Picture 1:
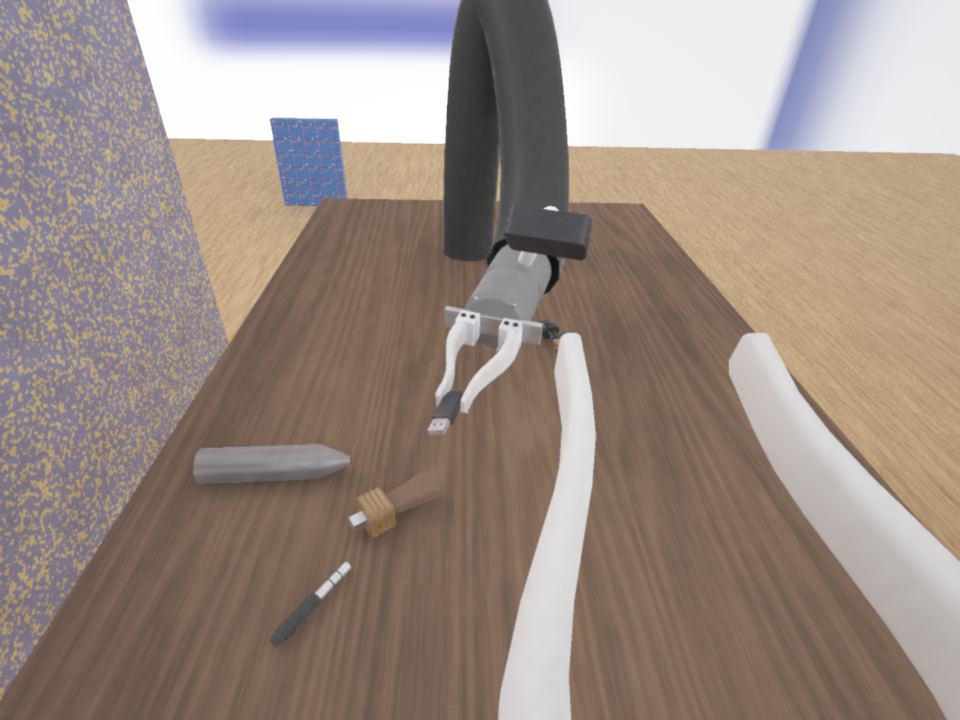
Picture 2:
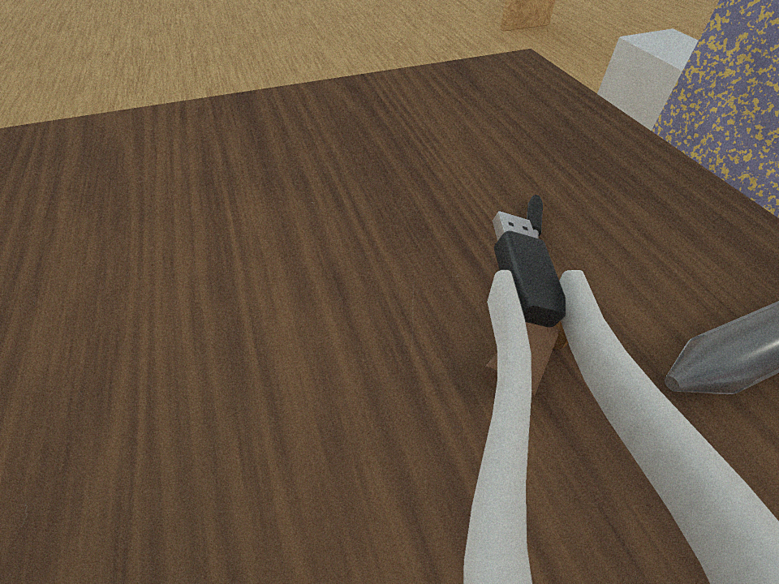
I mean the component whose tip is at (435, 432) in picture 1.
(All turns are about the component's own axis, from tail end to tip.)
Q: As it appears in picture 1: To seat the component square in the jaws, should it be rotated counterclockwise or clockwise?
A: clockwise

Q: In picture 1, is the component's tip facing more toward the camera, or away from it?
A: toward
